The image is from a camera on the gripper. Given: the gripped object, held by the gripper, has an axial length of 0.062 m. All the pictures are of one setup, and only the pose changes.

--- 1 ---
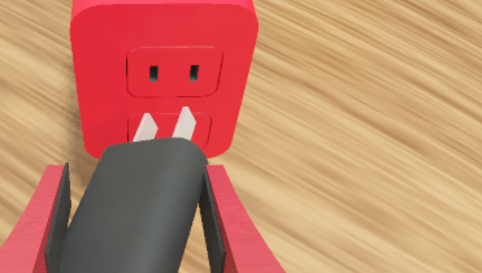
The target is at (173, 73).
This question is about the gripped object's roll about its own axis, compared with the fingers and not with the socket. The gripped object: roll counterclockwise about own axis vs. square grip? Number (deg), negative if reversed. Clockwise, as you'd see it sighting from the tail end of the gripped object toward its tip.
27
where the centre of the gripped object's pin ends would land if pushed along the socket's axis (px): (166, 71)
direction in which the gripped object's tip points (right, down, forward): [0.30, -0.68, 0.67]
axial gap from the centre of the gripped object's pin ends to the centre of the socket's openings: 18 mm

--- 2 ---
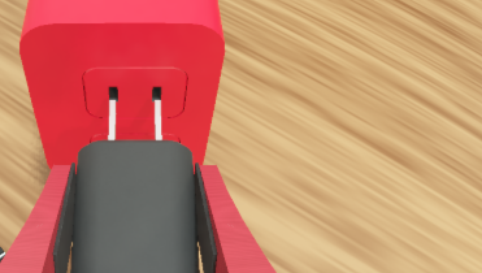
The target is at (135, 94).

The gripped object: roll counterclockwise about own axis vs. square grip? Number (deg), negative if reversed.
0
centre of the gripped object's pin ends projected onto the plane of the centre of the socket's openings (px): (135, 94)
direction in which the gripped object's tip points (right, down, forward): [0.00, -0.81, 0.59]
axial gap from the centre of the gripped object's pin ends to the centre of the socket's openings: 4 mm

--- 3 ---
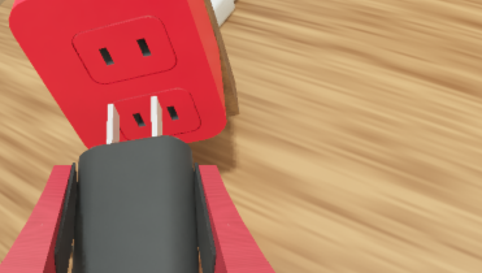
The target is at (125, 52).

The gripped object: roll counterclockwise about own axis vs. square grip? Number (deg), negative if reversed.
16
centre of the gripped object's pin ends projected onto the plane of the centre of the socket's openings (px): (137, 53)
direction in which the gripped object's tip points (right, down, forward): [0.00, -0.81, 0.59]
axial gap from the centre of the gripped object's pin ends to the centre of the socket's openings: 23 mm

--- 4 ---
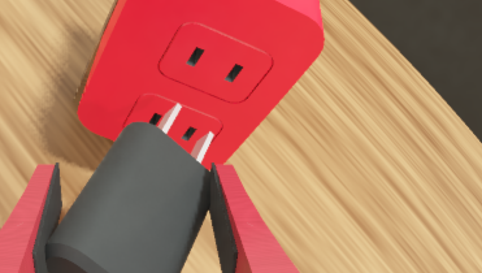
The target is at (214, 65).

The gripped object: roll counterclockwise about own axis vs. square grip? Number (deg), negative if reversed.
-35
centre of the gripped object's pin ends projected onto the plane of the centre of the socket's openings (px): (194, 93)
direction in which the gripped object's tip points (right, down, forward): [0.40, -0.60, 0.69]
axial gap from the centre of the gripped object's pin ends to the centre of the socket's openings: 13 mm

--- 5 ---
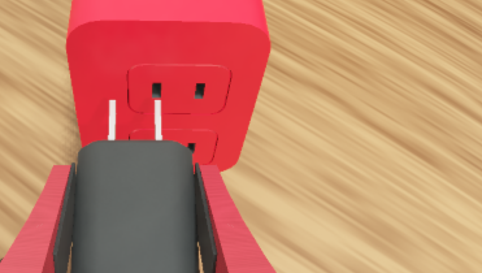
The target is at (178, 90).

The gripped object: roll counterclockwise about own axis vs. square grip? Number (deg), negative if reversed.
0
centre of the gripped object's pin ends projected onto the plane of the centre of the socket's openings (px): (135, 90)
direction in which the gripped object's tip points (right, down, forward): [0.00, -0.81, 0.59]
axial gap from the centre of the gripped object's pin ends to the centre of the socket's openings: 6 mm

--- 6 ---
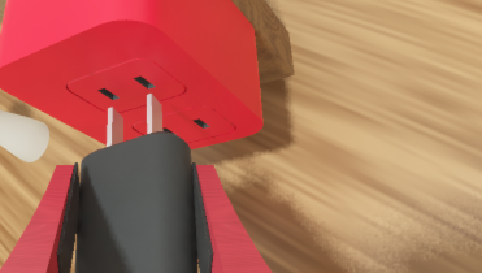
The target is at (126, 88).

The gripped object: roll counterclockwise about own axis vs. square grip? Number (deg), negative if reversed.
30
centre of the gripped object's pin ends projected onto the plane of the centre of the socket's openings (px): (135, 95)
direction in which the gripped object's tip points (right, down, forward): [0.00, -0.81, 0.59]
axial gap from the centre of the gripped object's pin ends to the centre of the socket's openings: 3 mm

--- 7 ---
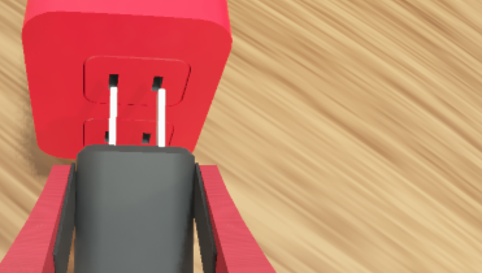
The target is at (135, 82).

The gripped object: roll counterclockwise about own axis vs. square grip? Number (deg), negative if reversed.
-4
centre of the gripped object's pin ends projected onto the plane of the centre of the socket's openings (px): (137, 67)
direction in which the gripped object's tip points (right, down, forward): [0.02, -0.98, 0.19]
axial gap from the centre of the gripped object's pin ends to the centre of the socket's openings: 8 mm

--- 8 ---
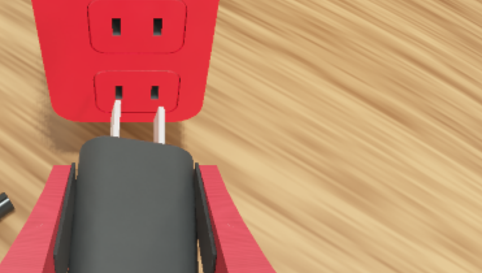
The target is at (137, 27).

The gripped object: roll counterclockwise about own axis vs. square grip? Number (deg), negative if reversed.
-12
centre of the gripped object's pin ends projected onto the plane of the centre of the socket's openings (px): (137, 47)
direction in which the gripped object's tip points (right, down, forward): [0.02, -0.76, 0.65]
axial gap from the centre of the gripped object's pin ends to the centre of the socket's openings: 25 mm
